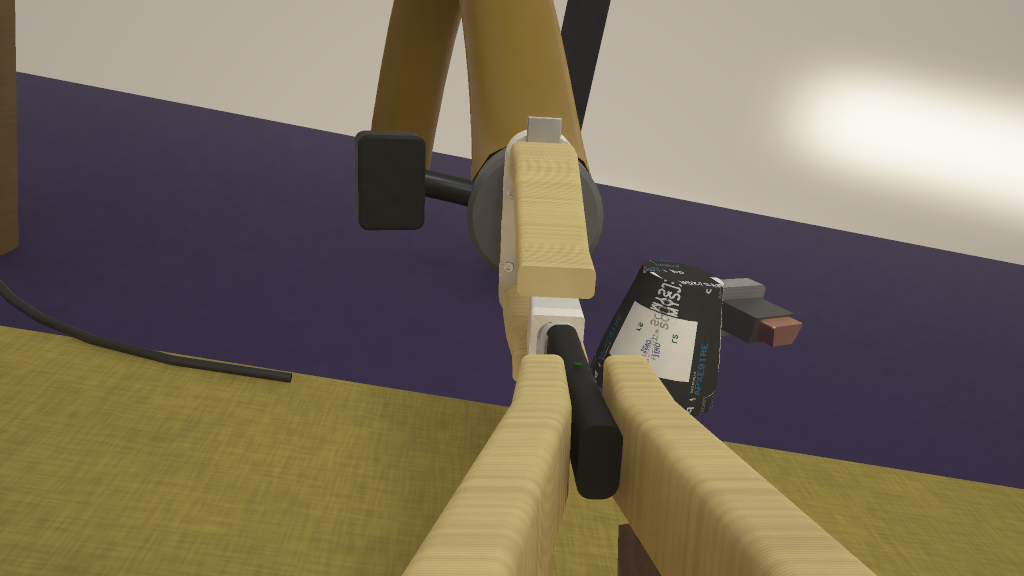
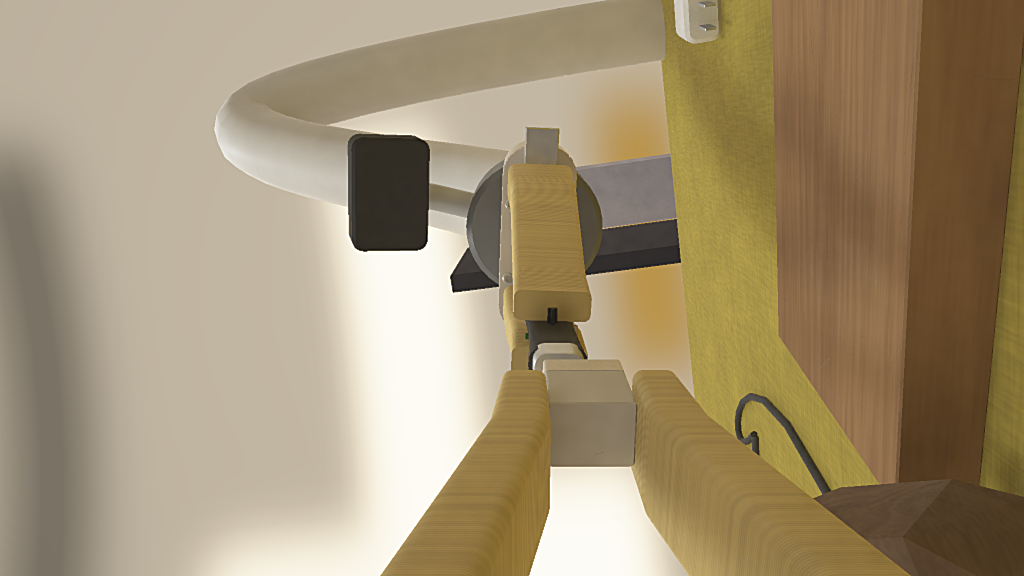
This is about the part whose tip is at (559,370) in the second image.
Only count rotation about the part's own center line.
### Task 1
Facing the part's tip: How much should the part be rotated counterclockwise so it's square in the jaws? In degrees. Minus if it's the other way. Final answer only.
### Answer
-2

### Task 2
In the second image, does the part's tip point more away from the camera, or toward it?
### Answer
toward

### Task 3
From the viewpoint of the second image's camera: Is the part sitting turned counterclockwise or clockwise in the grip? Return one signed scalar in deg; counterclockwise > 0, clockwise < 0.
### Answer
2
